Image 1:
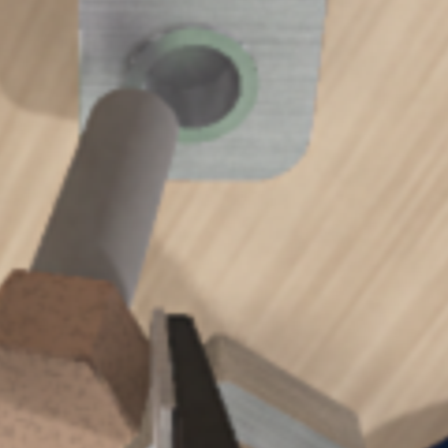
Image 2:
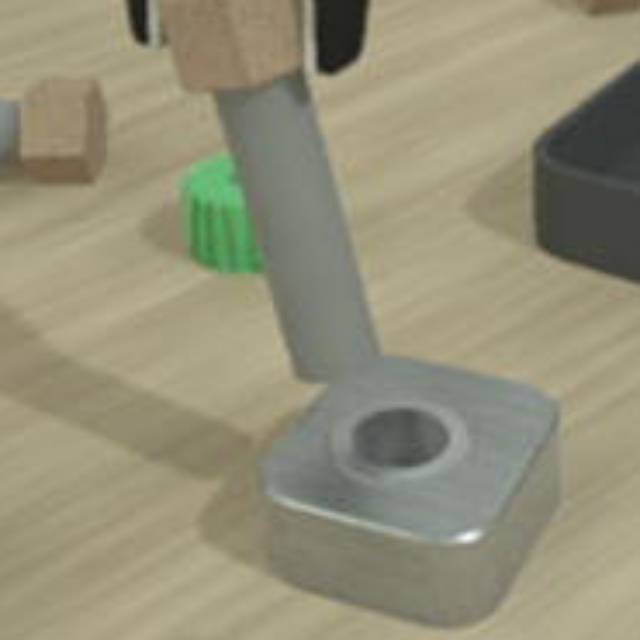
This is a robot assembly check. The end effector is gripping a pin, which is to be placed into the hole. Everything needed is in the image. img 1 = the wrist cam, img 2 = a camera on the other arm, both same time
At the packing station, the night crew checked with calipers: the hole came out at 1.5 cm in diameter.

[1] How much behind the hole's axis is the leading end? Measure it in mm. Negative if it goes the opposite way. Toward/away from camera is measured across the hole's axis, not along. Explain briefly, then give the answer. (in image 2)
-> Image 2: leading end at [336, 359], hole at [399, 438]
Image 1: leading end at [133, 127], hole at [193, 87]
Let g be the gap along the axis, d the offset away from image 2's camera, and s the offset to the right in image 2
s ≈ -8.7 mm
In image 2 it looks 11.7 mm out along the axis: 0.81 g + 0.59 d + 0.01 s = 11.7
In image 1 it looks 4.6 mm out along the axis: 0.5 g - 0.83 d - 0.25 s = 4.6
Solving: g = 11.6 mm, d = 4.1 mm
=> 4.1
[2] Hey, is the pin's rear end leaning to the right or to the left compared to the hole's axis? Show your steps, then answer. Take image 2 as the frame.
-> Leading end at [336, 359]
50 mm back along its center line: [249, 51]
If it were straight, that would be at [315, 52]
The difference has a component of 66.9 px to the left
At about 7.18 px/mm, that's 66.9 / 7.18 = 9.3 mm
Its rear end leans asin(9.3 / 50) = 11° that way, so its leading end points to the right
=> Left
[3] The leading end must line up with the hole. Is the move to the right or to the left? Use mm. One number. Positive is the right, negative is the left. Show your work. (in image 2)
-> Leading end at [336, 359], hole at [399, 438]
Gap along the axis ≈ 11.6 mm
Pushed straight in, it lands at [340, 424]
Its miss has a component of 57.7 px to the left
Scale that way ≈ 6.65 px/mm
Offset = 57.7 / 6.65 = 8.7 mm
=> 8.7
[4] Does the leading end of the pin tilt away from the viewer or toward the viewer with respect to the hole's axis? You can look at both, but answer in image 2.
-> Toward
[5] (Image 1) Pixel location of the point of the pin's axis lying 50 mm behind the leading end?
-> [59, 348]
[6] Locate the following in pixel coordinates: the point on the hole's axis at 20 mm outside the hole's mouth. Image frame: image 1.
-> [203, 157]
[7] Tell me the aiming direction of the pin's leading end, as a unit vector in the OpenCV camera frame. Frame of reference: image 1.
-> [0.25, -0.57, 0.78]
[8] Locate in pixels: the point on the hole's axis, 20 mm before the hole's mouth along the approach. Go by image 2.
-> [393, 323]
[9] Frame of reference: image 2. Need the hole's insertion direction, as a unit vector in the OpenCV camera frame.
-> [0.06, 0.92, 0.39]
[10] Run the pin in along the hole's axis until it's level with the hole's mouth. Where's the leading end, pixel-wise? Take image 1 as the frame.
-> [130, 88]
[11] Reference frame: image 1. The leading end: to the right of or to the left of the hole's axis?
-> Left
